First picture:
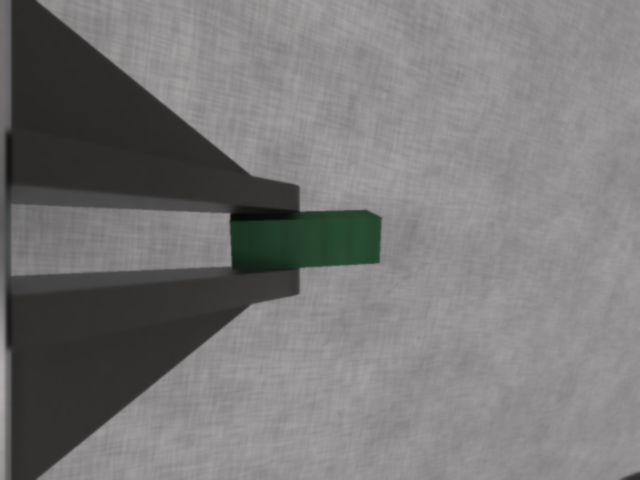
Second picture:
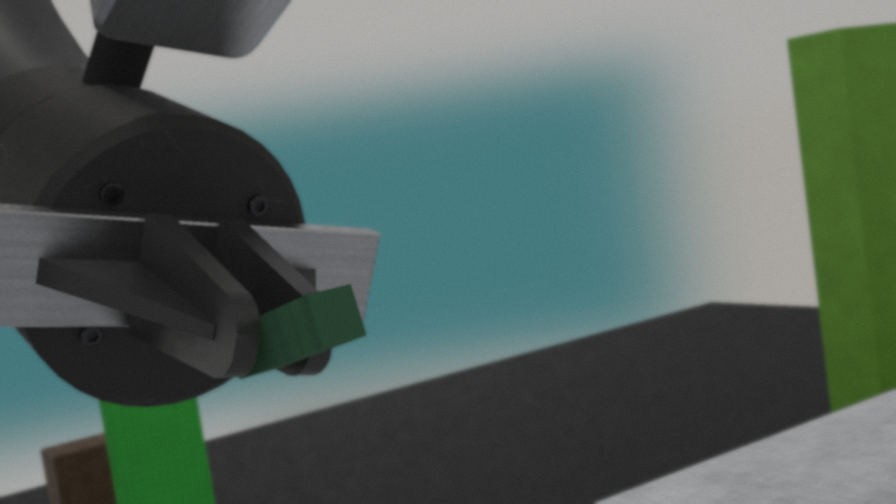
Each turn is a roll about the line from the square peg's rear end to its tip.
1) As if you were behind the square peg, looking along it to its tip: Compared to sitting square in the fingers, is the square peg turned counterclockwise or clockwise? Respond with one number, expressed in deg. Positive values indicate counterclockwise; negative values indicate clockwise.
-13
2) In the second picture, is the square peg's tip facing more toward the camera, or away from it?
toward
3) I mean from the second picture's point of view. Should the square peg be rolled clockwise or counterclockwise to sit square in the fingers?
clockwise
